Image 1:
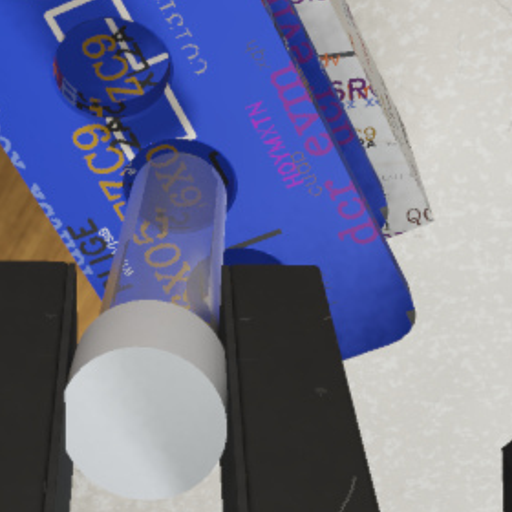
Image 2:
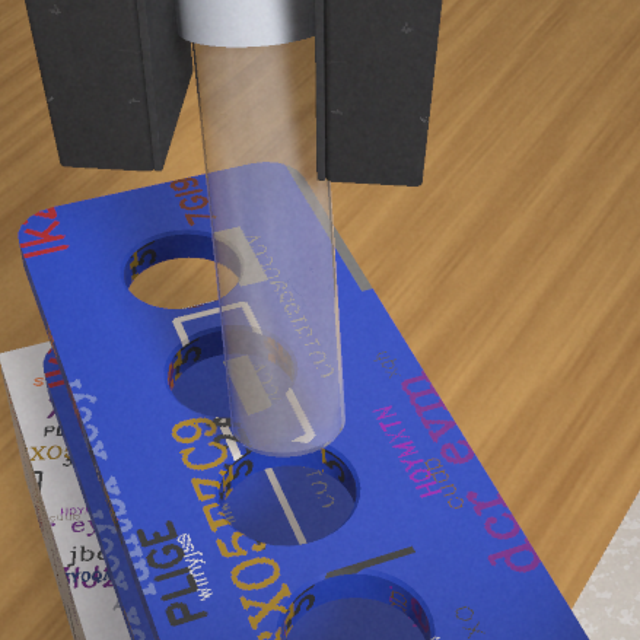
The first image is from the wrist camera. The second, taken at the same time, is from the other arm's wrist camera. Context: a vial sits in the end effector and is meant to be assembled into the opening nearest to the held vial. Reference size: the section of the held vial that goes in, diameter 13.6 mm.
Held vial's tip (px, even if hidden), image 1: (179, 195)
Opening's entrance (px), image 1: (178, 186)
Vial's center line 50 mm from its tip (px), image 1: (150, 376)
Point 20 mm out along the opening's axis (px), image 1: (180, 277)
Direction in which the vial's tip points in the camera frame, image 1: [0.10, -0.19, 0.98]
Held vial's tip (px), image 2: (289, 429)
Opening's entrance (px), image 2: (287, 489)
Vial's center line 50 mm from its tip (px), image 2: (255, 17)
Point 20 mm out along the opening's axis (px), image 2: (283, 370)
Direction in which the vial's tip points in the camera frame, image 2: [0.04, 0.89, 0.45]
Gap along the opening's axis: 7 mm
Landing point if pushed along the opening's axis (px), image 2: (290, 467)
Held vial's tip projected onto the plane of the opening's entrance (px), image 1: (178, 167)

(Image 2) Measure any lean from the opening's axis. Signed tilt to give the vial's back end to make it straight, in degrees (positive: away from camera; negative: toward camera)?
-16°

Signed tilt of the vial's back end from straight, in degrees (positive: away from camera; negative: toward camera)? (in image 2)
+16°

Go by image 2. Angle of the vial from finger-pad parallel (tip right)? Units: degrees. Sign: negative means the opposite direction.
5

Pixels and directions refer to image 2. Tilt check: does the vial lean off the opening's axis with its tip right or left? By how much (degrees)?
Right, 2°

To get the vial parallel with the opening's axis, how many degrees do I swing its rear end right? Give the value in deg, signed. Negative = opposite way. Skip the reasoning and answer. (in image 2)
2

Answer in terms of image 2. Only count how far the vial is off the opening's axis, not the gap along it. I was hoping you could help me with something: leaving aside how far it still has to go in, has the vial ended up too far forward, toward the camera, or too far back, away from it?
back

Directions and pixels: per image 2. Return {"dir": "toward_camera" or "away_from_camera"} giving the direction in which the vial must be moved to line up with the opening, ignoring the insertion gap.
{"dir": "toward_camera"}

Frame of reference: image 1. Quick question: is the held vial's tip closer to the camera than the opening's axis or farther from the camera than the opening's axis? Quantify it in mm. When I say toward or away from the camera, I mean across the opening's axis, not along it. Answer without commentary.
Closer, 4 mm
